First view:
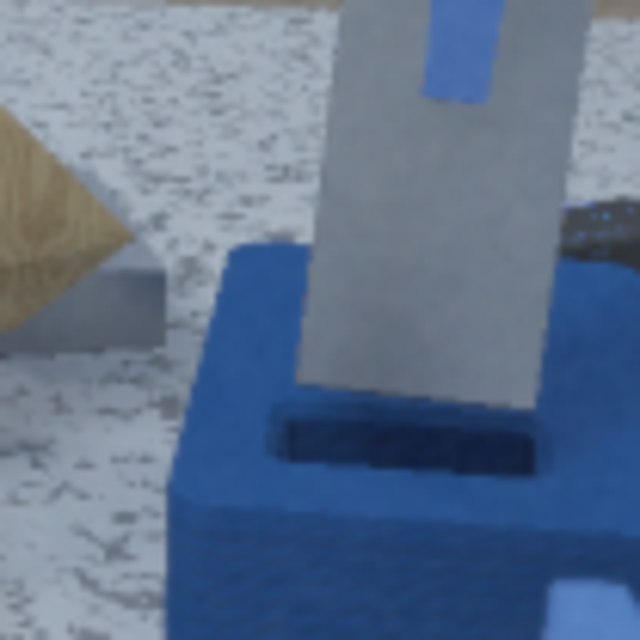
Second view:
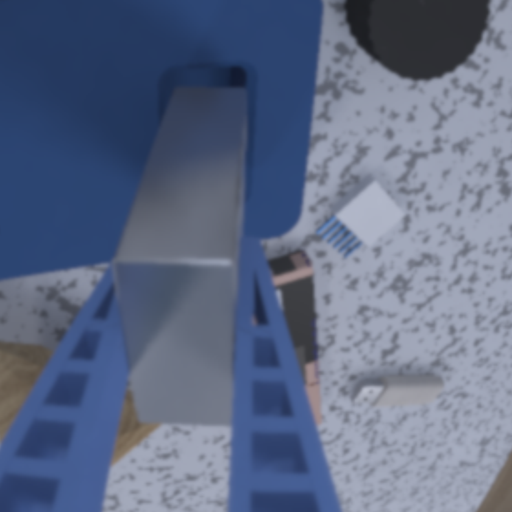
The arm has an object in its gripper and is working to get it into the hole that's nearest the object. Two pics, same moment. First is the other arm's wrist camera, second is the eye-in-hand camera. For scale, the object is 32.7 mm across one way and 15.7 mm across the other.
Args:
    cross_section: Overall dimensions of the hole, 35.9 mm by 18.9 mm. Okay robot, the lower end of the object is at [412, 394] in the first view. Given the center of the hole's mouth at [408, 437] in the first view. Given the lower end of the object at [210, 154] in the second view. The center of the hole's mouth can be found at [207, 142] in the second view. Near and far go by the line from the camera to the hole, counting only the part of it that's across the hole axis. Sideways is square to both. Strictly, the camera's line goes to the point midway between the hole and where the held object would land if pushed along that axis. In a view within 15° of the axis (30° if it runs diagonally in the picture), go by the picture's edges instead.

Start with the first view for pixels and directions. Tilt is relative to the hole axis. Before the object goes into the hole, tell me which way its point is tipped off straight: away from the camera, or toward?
Toward
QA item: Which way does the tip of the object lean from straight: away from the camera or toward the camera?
The tip leans 18° toward the camera.
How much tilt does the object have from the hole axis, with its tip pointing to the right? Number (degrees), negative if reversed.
-2
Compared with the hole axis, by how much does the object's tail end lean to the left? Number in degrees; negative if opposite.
-2
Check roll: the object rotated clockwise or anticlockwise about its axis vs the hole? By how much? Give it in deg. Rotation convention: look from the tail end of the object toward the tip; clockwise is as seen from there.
anticlockwise, 1 degree
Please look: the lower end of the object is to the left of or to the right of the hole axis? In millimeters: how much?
0 mm
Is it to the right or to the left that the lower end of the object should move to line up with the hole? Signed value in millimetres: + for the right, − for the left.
0
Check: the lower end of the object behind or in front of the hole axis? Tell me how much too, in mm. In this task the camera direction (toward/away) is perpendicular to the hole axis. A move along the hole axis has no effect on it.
behind, 1 mm
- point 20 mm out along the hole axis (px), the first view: [421, 302]
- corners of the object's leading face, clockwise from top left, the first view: [299, 377], [522, 403], [531, 411], [298, 385]
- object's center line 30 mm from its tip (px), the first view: [441, 175]
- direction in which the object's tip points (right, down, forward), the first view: [-0.11, 0.97, 0.23]
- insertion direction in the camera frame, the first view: [-0.03, 0.86, 0.51]
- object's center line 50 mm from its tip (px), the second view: [188, 295]
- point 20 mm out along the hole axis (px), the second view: [230, 184]
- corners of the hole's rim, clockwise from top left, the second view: [166, 74], [249, 68], [243, 200], [170, 210]
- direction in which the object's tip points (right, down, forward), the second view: [0.02, -0.61, 0.79]
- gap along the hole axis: 6 mm
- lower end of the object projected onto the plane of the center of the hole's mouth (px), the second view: [204, 142]
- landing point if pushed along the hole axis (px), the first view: [409, 435]
